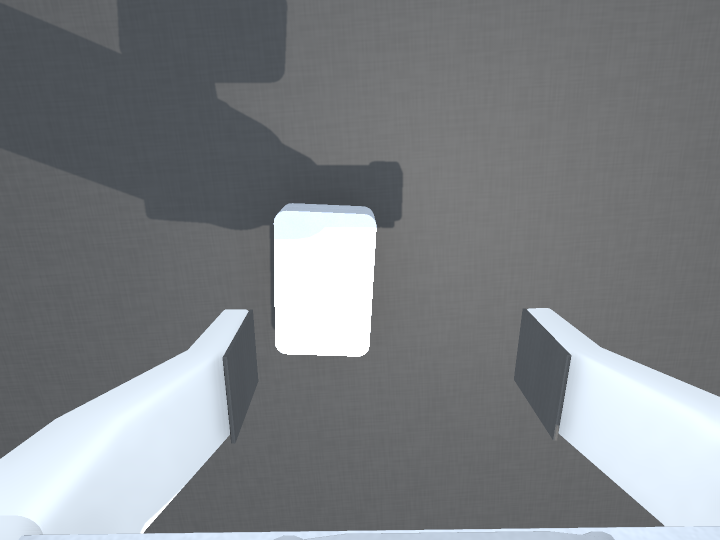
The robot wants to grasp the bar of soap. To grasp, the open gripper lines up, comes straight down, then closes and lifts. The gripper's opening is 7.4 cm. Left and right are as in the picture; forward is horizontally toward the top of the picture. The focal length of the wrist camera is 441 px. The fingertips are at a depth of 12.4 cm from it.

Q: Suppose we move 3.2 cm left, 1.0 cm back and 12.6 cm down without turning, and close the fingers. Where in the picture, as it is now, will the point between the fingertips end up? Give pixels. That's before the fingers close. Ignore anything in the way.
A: [312, 257]

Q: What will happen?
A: It's held firmly, and lifts cleanly.
